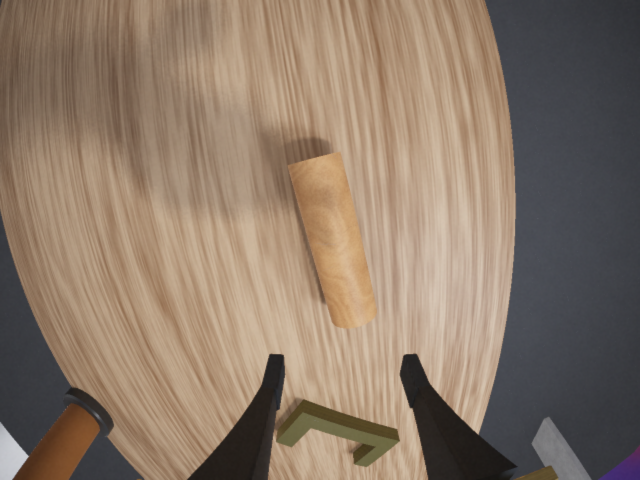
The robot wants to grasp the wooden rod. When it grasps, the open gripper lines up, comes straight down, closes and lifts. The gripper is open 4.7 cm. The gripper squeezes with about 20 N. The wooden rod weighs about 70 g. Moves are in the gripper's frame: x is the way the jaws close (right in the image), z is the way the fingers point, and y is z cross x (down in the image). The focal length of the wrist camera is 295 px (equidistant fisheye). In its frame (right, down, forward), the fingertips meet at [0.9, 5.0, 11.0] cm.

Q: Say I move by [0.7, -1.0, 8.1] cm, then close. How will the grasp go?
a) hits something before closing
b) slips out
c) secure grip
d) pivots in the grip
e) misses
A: e

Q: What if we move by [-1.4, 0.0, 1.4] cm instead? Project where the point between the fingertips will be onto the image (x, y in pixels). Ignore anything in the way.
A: [308, 345]

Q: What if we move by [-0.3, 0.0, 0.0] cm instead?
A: [335, 366]

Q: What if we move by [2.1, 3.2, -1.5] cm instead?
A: [389, 438]

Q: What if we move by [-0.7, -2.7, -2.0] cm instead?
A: [329, 342]
